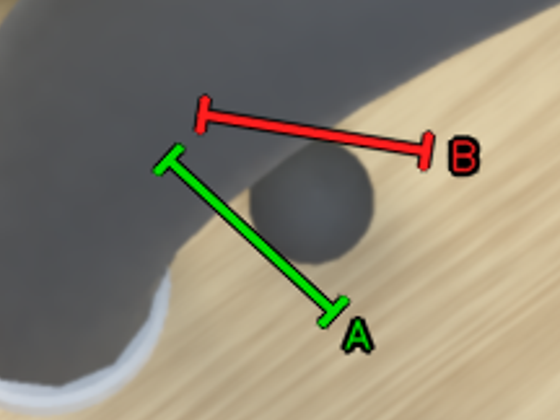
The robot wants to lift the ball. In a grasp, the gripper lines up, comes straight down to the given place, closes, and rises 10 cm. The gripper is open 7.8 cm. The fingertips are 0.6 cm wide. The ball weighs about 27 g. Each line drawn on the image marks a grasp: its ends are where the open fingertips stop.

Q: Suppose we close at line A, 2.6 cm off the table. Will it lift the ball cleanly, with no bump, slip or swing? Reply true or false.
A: false
